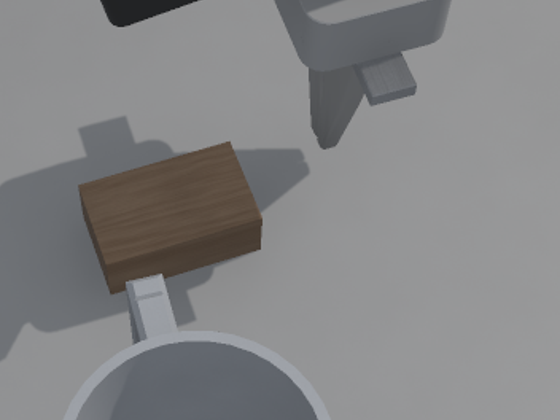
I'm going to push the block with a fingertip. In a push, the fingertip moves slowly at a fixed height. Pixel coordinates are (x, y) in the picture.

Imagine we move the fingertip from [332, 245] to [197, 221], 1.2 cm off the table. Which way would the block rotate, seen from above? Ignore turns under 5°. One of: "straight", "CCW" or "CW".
straight

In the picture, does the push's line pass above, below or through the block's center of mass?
Through it

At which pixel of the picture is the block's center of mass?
[170, 217]

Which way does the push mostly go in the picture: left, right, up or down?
left
